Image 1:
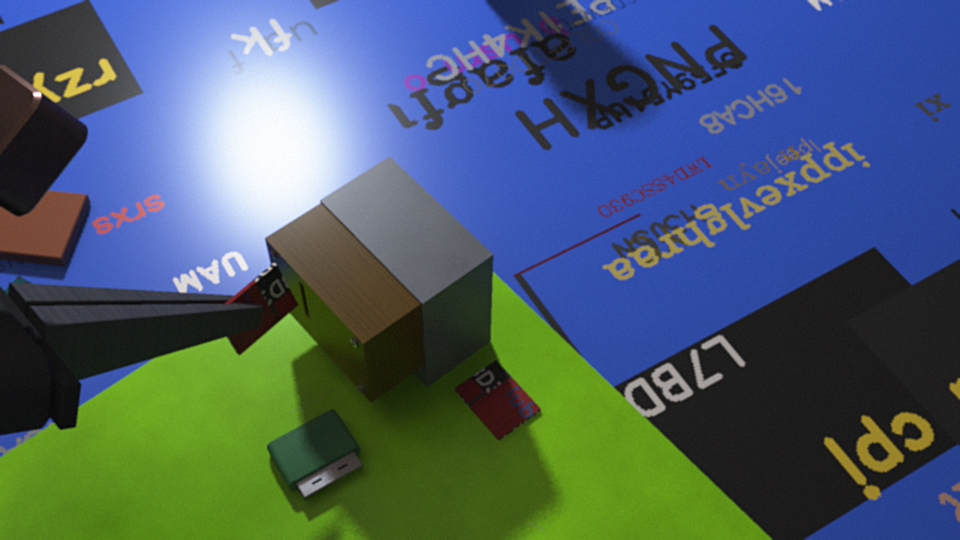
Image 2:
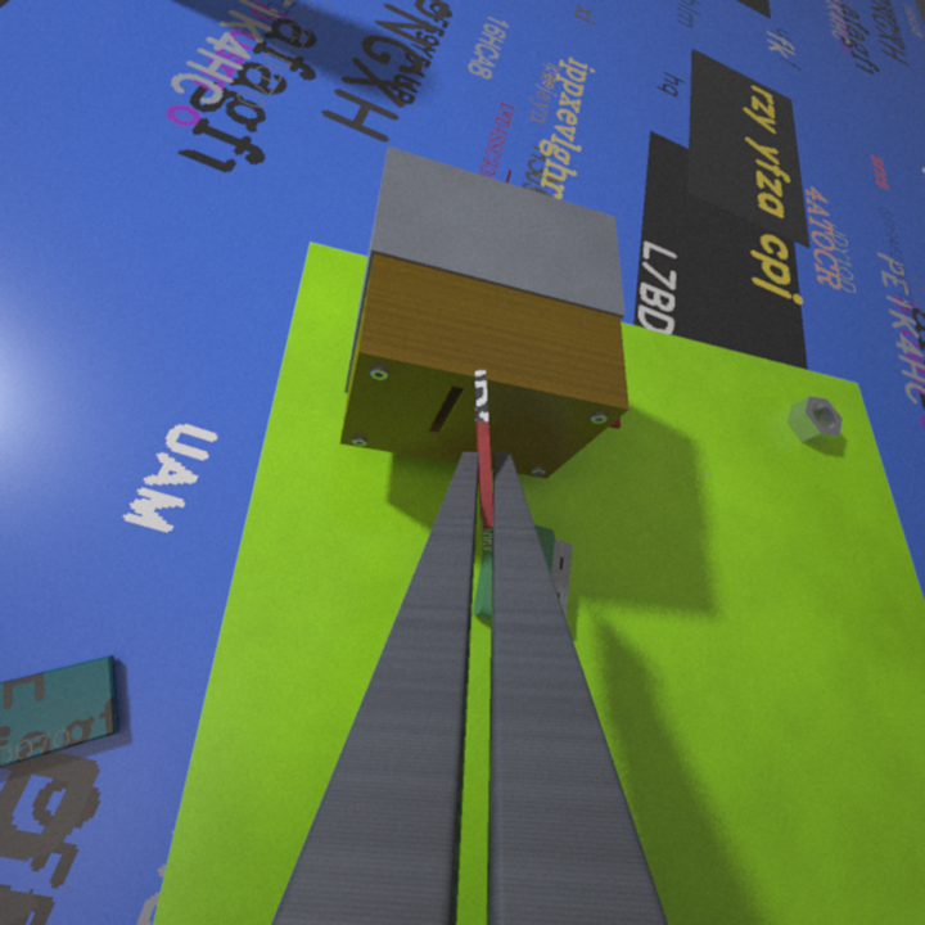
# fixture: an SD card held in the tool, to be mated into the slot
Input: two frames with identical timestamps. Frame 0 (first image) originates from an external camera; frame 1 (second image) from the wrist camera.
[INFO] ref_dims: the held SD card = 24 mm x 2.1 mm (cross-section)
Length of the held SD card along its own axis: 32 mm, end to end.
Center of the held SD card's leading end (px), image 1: (286, 284)
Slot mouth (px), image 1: (304, 300)
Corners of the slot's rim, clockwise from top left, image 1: (299, 281), (303, 285), (309, 318), (305, 313)
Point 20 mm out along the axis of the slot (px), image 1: (265, 326)
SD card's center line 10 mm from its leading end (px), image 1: (268, 299)
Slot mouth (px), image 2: (445, 412)
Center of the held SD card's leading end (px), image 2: (480, 397)
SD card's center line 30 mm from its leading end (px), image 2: (486, 530)
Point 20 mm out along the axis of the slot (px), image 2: (440, 482)
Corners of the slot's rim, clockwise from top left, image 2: (453, 387), (464, 389), (438, 433), (429, 431)
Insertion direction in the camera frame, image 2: [0.05, -0.91, 0.42]
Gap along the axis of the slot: 8 mm
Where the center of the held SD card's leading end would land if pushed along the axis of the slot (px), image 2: (481, 368)
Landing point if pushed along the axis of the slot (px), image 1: (301, 274)

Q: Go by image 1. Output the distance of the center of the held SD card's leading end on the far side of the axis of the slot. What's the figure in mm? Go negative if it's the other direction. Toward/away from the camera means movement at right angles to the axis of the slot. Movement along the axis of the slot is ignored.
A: -20

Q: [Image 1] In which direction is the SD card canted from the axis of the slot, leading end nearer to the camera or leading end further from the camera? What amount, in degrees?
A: 0°

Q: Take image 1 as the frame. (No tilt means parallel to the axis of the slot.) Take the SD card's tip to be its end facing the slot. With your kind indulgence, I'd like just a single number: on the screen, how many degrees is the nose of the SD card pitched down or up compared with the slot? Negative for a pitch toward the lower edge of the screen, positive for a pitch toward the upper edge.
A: +7°

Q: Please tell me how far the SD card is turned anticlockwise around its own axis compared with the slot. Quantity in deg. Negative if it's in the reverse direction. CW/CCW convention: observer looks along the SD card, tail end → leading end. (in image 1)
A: 18

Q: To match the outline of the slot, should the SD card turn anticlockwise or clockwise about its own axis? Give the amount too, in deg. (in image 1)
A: Clockwise, 18°

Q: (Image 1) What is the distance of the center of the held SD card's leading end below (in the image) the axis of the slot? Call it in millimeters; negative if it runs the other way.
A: -10

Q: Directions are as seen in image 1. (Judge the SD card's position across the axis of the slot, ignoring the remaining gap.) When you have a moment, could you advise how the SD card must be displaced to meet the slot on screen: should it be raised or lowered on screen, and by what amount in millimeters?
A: Lowered, 10 mm
